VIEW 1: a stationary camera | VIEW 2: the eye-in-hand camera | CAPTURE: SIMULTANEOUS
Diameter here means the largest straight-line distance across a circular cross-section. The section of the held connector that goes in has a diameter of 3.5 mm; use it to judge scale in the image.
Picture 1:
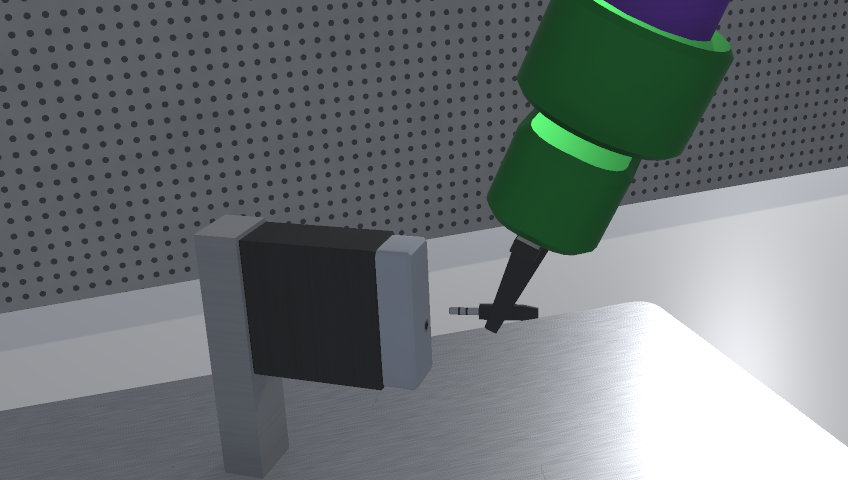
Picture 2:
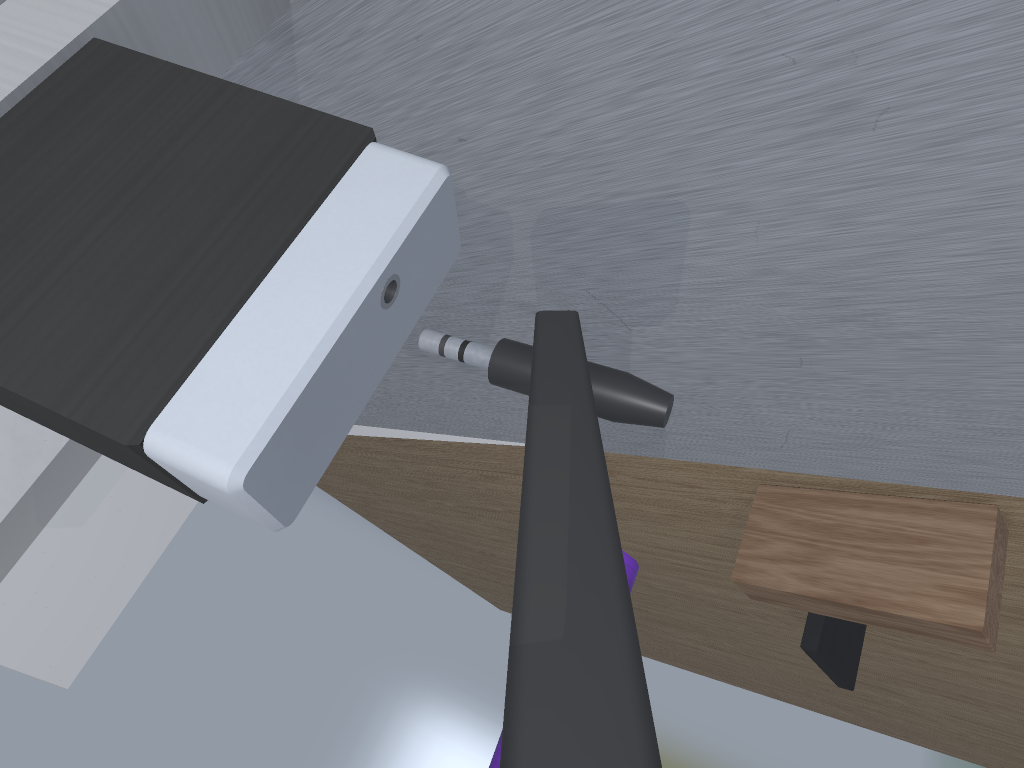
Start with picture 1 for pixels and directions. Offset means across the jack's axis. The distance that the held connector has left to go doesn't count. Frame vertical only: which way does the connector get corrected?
Toward the bottom
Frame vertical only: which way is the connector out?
Toward the top
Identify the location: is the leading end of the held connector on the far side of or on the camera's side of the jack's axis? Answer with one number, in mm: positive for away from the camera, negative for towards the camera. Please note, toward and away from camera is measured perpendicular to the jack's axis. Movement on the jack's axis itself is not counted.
-1
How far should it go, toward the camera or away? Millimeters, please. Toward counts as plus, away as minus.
-1 mm
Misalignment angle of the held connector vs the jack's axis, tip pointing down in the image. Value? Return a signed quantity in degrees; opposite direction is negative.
4
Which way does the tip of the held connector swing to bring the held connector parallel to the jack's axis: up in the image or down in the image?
up
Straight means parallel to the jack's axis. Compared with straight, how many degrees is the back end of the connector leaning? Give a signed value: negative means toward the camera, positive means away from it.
+9°
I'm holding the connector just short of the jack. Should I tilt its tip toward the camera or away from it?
Away from the camera.
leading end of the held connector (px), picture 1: [449, 310]
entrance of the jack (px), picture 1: [426, 325]
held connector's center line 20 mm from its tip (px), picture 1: [492, 311]
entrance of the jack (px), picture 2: [390, 291]
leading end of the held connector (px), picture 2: [421, 338]
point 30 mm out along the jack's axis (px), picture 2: [551, 353]
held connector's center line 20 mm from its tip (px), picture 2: [534, 371]
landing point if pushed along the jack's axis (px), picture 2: [365, 316]
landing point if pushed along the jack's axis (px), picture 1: [427, 308]
